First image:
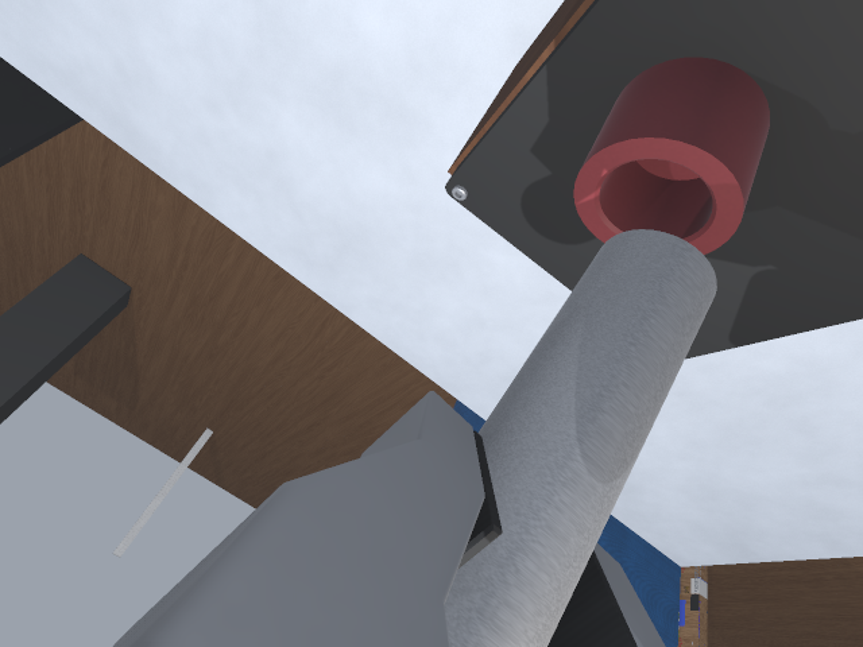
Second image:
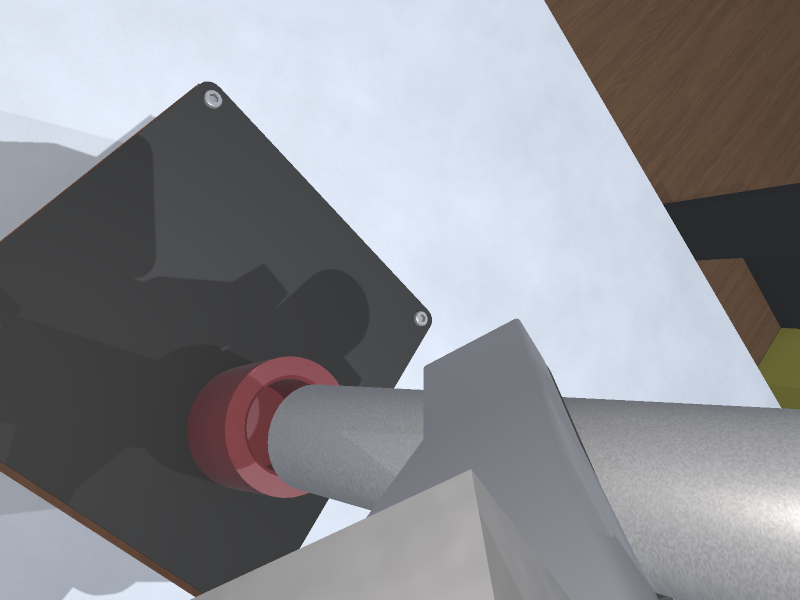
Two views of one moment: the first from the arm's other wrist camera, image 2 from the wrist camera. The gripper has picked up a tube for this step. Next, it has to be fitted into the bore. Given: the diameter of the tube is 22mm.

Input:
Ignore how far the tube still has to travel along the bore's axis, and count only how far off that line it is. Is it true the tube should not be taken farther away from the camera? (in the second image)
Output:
No
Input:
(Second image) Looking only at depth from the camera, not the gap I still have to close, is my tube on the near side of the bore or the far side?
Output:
It's on the near side.
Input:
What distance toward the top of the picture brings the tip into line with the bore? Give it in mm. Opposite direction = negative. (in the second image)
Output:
+2.5
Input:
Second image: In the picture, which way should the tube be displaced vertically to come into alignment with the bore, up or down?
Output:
Up
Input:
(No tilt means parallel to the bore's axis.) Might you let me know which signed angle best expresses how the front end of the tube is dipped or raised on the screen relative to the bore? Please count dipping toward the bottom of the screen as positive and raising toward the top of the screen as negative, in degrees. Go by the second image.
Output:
-5°
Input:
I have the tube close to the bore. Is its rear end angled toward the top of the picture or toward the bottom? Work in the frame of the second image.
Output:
Bottom
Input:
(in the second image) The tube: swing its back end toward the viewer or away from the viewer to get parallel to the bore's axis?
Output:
Toward
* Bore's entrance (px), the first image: (651, 206)
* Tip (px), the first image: (652, 276)
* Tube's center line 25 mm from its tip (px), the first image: (597, 373)
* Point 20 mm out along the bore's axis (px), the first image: (622, 275)
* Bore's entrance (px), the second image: (292, 425)
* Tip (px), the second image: (313, 436)
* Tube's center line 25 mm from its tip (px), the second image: (393, 449)
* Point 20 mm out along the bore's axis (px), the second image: (334, 424)
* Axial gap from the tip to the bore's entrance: 20.3 mm
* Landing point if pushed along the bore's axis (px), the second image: (271, 436)
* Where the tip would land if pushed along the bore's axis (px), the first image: (681, 203)
